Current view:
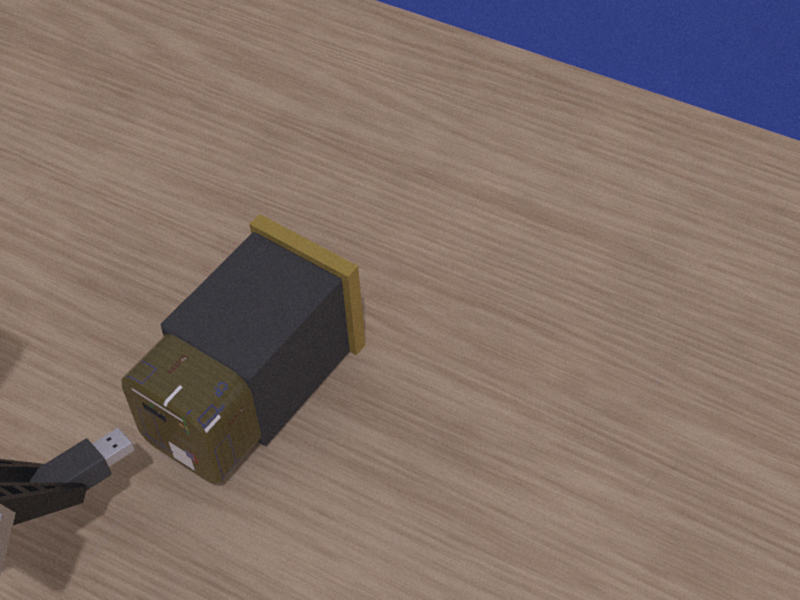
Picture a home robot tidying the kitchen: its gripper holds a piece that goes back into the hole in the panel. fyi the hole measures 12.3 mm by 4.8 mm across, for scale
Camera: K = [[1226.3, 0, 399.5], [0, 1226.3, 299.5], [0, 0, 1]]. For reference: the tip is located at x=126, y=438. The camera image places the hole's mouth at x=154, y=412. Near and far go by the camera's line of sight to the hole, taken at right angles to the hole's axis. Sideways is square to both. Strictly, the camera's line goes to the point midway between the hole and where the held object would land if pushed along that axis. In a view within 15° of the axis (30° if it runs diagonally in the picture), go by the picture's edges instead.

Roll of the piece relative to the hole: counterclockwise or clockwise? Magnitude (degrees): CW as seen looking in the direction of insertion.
Counterclockwise, 16°

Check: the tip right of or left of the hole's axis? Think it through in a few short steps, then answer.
Tip at x=126, y=438, hole at x=154, y=412
Gap along the axis ≈ 15.2 mm
Pushed straight in, it lands at x=153, y=411
Its miss has a component of 1.8 px left
Scale that way ≈ 2.56 px/mm
Offset = 1.8 / 2.56 = 0.7 mm
So: Left

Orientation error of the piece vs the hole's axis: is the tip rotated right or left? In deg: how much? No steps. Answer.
Right, 14°
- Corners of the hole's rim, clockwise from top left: x=141, y=401, x=165, y=416, x=167, y=423, x=143, y=408
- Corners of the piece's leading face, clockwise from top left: x=117, y=427, x=131, y=442, x=135, y=450, x=121, y=435
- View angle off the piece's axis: 82°
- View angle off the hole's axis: 72°
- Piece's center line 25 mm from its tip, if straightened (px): x=81, y=485
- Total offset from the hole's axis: 0.8 mm
